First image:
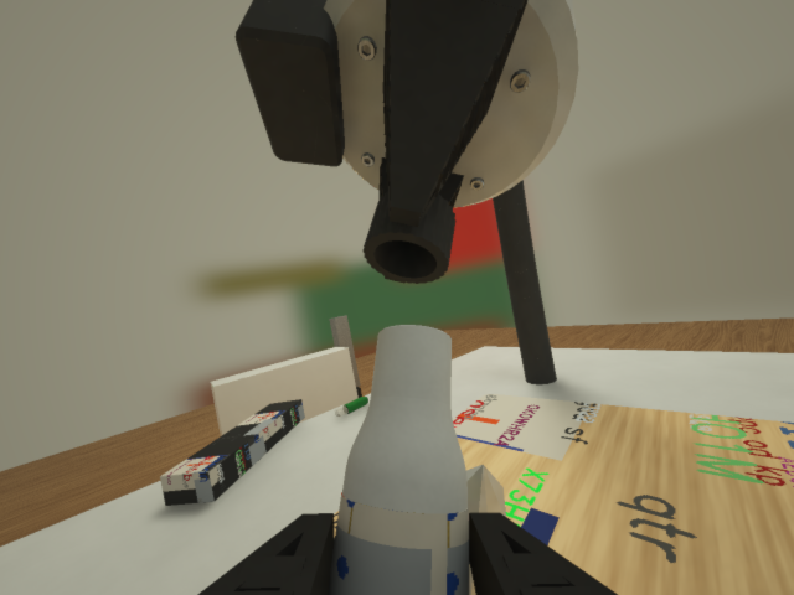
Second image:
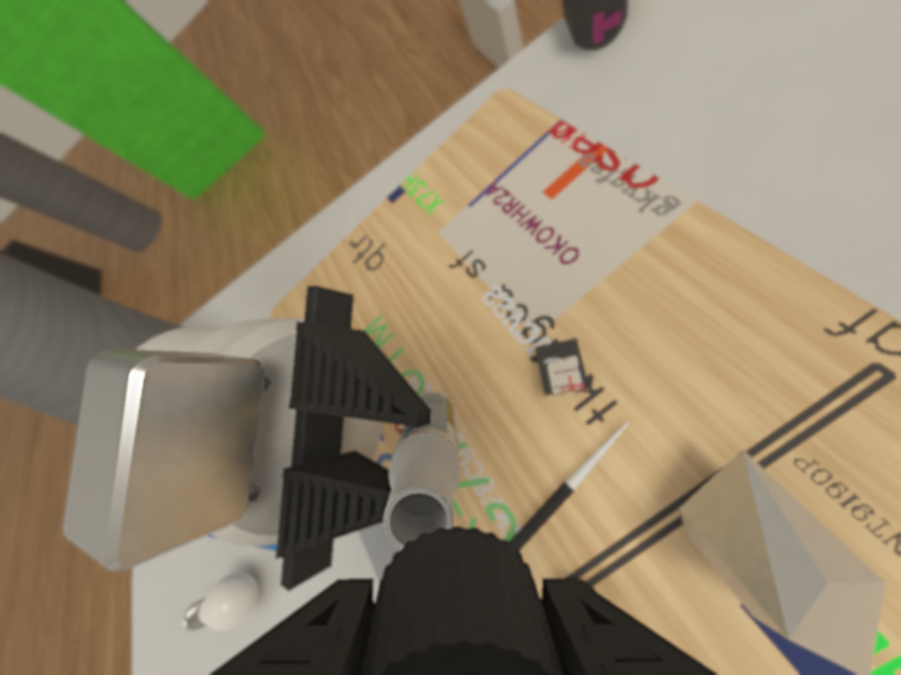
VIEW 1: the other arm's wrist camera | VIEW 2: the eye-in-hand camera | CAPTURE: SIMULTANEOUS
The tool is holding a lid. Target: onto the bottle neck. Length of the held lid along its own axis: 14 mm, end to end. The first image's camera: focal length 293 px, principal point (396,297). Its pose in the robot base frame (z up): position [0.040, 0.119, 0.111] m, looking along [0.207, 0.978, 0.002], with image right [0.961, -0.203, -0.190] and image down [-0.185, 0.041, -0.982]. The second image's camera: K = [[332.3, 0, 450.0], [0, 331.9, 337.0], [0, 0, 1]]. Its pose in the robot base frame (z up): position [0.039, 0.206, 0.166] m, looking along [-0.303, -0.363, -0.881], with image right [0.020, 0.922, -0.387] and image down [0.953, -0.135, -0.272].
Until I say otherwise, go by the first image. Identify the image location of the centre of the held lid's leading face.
(405,261)
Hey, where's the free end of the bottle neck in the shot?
(414,337)
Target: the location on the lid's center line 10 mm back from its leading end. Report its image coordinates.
(412,228)
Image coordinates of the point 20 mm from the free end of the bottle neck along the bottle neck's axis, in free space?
(420,248)
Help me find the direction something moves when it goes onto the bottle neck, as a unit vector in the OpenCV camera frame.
[-0.09, 0.89, -0.44]
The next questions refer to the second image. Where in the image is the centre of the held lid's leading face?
(457,596)
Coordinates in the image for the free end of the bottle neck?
(418,521)
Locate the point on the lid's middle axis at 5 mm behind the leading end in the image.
(458,636)
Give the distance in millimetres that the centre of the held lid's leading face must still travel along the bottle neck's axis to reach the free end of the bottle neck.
20.8 mm
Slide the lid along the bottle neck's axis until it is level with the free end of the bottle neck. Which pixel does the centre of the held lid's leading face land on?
(453,507)
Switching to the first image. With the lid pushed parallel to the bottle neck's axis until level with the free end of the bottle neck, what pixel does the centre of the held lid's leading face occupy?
(397,346)
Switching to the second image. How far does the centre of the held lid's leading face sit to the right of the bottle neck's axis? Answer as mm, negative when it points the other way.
6.5
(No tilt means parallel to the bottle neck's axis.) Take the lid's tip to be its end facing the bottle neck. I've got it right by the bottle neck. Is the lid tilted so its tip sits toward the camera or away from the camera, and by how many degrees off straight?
Tip toward the camera, 7°
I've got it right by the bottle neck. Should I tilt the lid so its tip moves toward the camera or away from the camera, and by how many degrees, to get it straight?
Tip away from the camera, 7°
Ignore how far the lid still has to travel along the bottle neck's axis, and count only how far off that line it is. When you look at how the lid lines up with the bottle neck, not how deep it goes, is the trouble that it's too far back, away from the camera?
No
